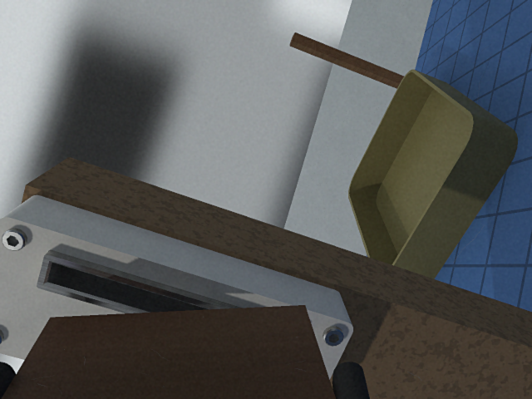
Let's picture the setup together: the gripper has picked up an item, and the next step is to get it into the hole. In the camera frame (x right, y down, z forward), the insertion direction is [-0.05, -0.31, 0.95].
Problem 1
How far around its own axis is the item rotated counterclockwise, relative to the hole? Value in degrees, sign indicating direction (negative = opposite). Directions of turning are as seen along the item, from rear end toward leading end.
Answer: 20.4
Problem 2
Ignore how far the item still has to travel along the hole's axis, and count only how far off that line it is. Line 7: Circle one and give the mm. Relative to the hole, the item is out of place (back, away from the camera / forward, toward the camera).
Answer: Forward, toward the camera, 1.4 mm
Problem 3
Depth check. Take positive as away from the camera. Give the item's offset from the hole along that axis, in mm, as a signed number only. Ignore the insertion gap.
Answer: -1.4
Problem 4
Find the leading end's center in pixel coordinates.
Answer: (181, 317)
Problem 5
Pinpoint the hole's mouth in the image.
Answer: (173, 310)
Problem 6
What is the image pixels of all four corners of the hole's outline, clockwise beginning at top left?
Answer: (51, 263), (292, 335), (284, 352), (46, 283)
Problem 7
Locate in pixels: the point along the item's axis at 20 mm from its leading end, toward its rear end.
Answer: (175, 364)
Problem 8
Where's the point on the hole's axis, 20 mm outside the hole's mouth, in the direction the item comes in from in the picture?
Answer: (161, 353)
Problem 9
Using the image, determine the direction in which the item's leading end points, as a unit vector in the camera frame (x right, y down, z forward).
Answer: [-0.09, -0.33, 0.94]
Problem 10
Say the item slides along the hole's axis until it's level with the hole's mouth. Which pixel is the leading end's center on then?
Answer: (183, 307)
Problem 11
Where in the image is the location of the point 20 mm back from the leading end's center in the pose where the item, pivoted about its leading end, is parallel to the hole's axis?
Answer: (170, 363)
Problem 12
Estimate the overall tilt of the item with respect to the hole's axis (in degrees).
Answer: 2.9
